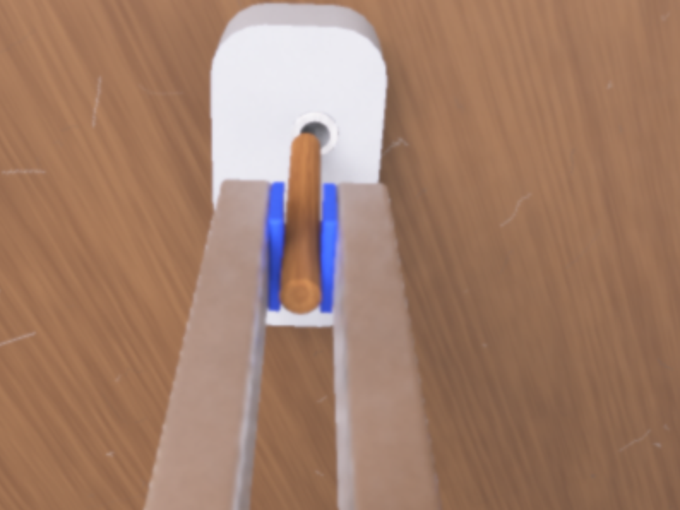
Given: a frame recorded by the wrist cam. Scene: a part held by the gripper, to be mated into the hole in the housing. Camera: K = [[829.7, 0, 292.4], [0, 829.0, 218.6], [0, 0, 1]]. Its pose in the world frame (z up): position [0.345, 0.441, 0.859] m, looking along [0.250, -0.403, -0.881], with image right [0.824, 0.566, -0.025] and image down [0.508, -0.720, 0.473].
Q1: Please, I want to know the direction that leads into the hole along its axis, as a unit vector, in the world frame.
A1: [0.00, 0.00, -1.00]

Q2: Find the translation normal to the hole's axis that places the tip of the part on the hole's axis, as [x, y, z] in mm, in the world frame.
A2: [1.7, 1.1, 0.0]

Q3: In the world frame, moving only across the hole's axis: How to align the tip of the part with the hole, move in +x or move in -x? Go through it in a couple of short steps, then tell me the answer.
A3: Move right ≈ 2.0 mm, along [0.83, 0.56, 0.00]
Move away from the camera ≈ 0.1 mm, along [0.56, -0.83, 0.00]
x: 2.0 × 0.83 + 0.1 × 0.56 = 1.7 mm
=> +x

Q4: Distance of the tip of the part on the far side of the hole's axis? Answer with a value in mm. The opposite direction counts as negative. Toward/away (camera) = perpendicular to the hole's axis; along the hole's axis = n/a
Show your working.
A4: Tip at [305, 145], hole at [314, 135]
Gap along the axis ≈ 6.2 mm
Pushed straight in, it lands at [306, 135]
Its miss has a component of 0.4 px towards the camera
Scale that way ≈ 4.07 px/mm
Offset = 0.4 / 4.07 = 0.1 mm
=> -0.1

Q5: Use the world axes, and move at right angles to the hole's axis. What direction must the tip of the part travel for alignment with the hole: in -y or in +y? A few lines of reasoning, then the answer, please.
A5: Move right ≈ 2.0 mm, along [0.83, 0.56, 0.00]
Move away from the camera ≈ 0.1 mm, along [0.56, -0.83, 0.00]
y: 2.0 × 0.56 + 0.1 × -0.83 = 1.0 mm
=> +y

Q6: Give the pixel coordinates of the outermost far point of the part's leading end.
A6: [305, 156]

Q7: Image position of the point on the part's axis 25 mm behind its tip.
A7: [303, 196]

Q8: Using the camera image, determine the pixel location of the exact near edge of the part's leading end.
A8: [305, 135]

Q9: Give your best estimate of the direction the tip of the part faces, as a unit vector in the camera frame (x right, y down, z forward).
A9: [0.03, -0.47, 0.88]

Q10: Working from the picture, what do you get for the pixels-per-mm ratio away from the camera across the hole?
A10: 4.1

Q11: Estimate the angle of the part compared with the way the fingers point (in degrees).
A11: 0 deg

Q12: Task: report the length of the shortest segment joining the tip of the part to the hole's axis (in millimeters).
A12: 2.0 mm
